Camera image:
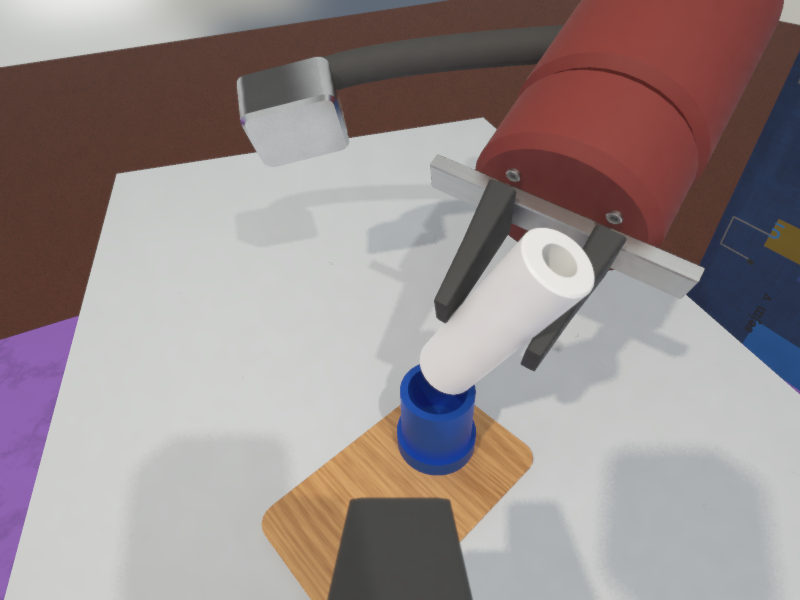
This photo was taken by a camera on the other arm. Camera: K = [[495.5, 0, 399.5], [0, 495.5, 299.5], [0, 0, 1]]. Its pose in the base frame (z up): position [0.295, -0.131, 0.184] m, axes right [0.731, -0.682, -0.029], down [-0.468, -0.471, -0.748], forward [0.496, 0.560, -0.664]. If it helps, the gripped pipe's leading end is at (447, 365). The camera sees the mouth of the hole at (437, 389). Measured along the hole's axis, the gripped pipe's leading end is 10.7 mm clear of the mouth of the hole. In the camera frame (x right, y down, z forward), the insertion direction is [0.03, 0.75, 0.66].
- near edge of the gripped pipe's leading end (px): (443, 392)
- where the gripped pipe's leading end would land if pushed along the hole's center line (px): (446, 384)
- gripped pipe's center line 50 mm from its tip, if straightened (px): (453, 254)

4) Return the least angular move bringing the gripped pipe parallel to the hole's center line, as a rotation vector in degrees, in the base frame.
[-26, -7, 0]

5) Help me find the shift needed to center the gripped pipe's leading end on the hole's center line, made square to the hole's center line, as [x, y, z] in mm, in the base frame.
[-4.2, 0.7, 0.0]

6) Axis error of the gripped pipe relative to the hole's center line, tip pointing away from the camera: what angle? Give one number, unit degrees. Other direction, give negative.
13

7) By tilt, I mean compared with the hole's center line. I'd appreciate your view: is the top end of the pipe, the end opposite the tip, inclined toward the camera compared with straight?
Yes

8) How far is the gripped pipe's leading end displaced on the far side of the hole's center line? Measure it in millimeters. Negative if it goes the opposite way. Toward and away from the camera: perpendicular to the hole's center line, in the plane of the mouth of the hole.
3

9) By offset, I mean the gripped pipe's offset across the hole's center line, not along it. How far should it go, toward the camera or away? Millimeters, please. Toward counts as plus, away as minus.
+3 mm

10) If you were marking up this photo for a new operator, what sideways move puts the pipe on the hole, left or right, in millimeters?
Left, 3 mm

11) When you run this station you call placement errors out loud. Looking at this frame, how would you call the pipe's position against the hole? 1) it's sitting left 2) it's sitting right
2

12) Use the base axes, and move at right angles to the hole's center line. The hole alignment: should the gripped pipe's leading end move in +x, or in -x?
-x

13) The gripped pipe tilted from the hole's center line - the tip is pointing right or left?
left

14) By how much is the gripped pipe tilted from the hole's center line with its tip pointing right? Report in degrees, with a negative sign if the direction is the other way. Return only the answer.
-24
